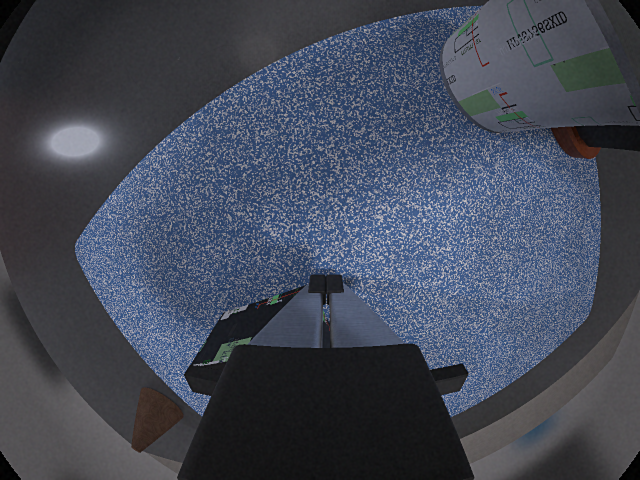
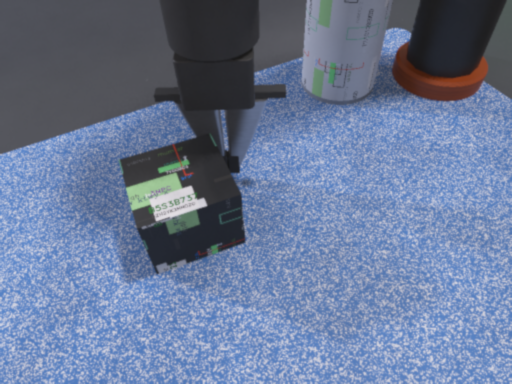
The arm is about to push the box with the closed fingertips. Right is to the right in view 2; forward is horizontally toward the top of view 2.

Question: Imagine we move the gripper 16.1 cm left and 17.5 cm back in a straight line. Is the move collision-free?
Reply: No
